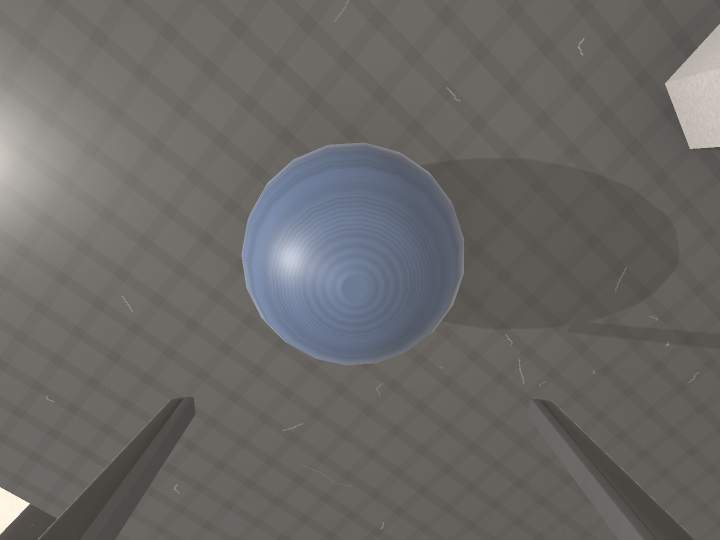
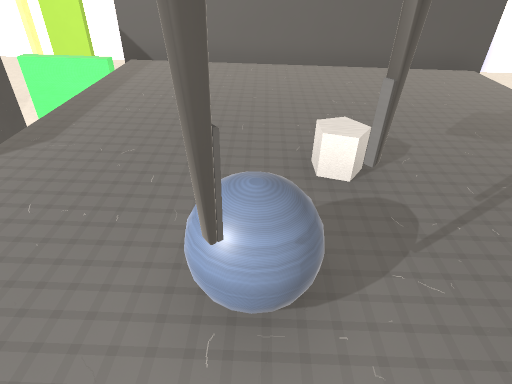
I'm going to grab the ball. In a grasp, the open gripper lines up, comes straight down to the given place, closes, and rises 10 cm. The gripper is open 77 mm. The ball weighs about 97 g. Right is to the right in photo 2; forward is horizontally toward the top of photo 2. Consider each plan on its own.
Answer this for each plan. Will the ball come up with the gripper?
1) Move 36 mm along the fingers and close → No.
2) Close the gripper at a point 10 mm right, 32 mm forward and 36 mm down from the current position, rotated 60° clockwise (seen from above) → No.
